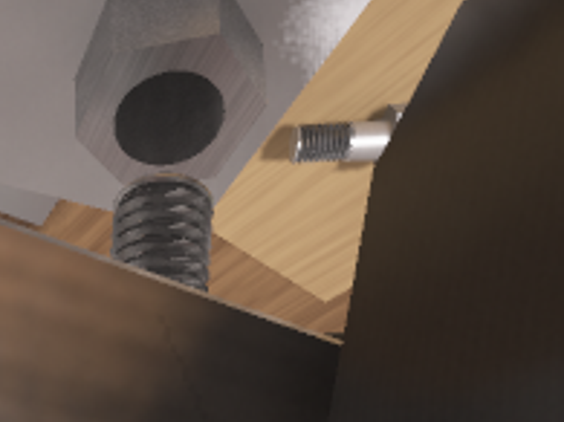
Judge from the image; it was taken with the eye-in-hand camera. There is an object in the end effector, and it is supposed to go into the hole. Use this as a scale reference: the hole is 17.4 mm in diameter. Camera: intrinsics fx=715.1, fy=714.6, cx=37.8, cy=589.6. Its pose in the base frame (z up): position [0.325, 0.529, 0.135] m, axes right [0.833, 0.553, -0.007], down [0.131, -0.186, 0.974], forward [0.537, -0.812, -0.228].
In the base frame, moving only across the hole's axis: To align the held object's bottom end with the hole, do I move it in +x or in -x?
-x

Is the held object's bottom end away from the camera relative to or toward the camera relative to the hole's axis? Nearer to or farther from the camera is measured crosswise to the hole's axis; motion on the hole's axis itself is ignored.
away

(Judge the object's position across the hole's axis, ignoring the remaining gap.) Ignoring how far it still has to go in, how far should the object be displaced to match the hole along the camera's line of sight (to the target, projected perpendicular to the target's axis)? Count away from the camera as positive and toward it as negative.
-3.1 mm

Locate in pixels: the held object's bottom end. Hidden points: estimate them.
(163, 202)

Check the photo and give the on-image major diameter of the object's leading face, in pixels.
92 px

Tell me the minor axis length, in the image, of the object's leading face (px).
57 px

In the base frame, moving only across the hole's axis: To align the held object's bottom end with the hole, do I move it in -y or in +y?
+y

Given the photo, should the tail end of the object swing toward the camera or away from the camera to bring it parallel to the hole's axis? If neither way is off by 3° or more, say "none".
toward

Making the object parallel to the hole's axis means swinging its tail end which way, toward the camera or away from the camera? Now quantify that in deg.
toward, 7.6°

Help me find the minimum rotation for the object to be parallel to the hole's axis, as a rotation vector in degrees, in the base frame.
[-10, -1, 0]

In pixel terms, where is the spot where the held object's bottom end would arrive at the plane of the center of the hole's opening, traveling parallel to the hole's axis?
(161, 139)

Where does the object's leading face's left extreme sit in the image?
(118, 204)

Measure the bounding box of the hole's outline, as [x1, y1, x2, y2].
[113, 70, 224, 165]

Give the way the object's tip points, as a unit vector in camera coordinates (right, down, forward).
[0.08, -0.99, 0.08]

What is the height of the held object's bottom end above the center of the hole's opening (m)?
0.0122 m

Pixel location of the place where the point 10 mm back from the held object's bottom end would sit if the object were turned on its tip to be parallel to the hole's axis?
(165, 257)

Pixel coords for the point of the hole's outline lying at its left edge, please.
(113, 130)

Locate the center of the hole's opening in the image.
(168, 121)

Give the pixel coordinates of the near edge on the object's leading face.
(161, 172)
